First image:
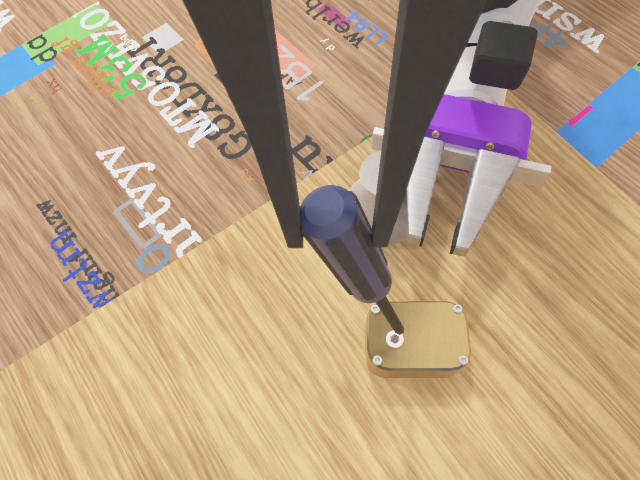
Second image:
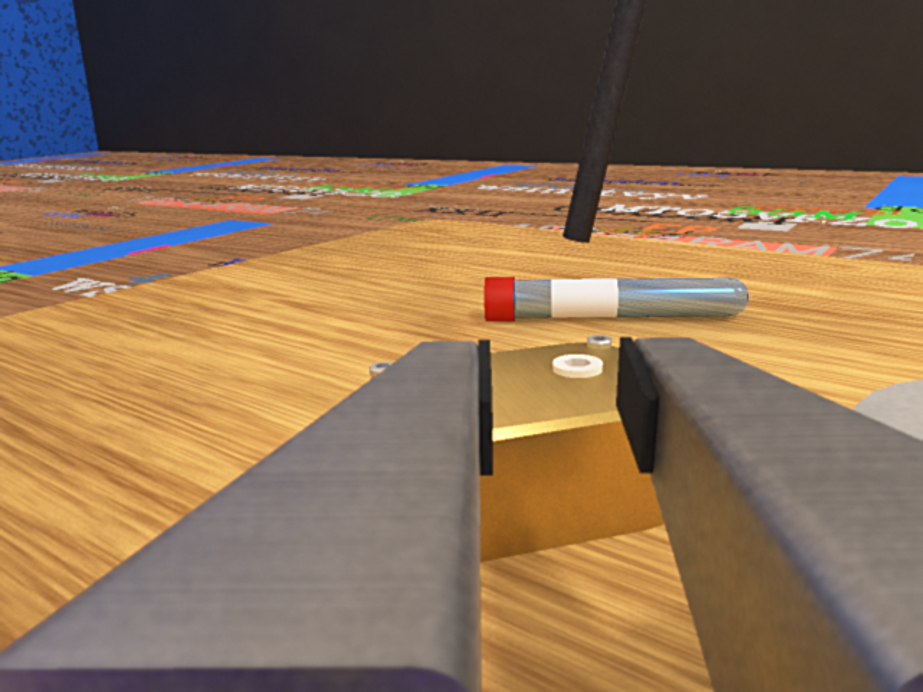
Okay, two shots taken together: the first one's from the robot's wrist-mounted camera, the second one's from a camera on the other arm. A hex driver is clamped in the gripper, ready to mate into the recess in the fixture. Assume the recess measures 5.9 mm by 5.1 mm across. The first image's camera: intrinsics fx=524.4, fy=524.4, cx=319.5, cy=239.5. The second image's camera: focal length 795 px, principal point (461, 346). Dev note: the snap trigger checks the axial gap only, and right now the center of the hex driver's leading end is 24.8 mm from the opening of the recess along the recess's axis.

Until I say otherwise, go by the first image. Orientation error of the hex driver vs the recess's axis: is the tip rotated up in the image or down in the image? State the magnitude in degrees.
0.8° up
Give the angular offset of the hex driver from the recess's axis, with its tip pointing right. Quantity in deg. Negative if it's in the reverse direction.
14.2
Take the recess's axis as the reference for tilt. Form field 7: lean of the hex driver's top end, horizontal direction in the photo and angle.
Left, 14.2°
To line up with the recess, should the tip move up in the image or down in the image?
Up
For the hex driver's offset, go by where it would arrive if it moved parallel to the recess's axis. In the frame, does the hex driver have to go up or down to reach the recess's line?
It has to go up in the frame.
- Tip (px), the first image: (399, 330)
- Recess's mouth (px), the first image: (394, 338)
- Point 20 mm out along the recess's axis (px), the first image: (398, 329)
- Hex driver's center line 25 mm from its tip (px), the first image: (392, 318)
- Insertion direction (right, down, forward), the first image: [0.03, 0.42, 0.91]
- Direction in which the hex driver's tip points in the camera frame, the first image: [0.28, 0.39, 0.88]
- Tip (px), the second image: (575, 240)
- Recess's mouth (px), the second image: (577, 362)
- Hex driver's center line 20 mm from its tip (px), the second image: (599, 137)
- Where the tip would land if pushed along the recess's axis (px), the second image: (574, 360)
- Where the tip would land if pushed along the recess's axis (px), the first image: (395, 341)
